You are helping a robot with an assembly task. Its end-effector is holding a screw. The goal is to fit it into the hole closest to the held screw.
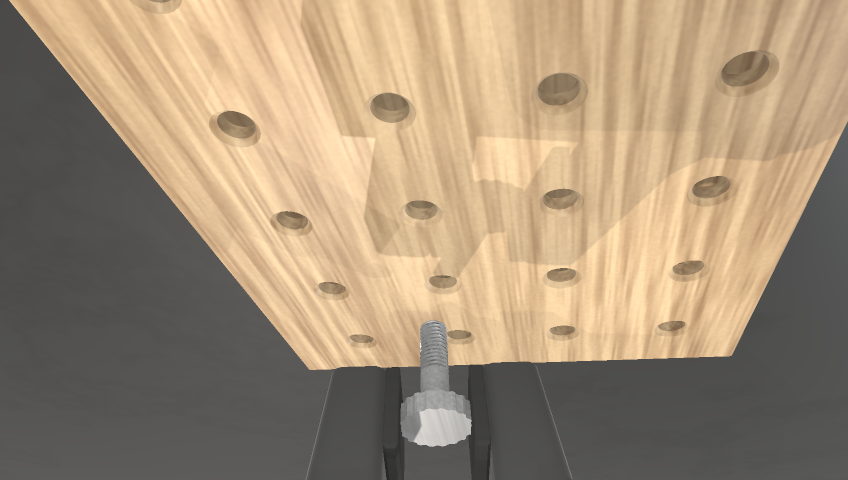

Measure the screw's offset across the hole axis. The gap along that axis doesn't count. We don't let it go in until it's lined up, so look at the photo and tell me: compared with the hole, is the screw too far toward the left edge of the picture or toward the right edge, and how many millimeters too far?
Toward the left edge, 1.5 mm
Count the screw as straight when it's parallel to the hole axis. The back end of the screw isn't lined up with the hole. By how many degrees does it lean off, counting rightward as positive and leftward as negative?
+3°
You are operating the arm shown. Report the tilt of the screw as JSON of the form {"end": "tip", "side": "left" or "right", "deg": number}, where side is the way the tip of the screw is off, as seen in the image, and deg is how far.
{"end": "tip", "side": "left", "deg": 3}
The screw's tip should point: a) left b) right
b
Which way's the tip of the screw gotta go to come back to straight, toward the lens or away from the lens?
Toward
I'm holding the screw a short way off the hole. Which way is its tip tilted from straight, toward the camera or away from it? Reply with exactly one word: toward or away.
away
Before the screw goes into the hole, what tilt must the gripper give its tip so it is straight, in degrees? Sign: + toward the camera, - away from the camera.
+11°
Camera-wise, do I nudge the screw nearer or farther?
nearer
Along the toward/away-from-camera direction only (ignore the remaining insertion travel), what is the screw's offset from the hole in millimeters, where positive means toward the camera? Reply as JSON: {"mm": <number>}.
{"mm": -2.7}
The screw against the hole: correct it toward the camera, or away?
toward the camera
